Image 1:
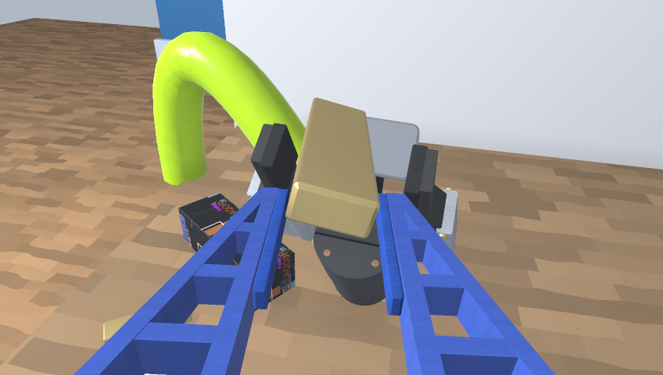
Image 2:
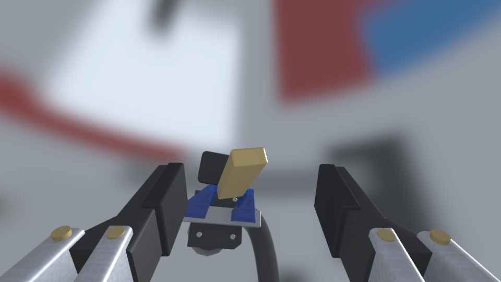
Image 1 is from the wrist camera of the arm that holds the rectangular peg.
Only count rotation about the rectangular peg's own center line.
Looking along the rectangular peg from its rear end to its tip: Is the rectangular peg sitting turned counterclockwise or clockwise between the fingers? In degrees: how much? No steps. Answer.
14° clockwise
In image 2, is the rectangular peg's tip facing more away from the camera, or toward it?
Toward
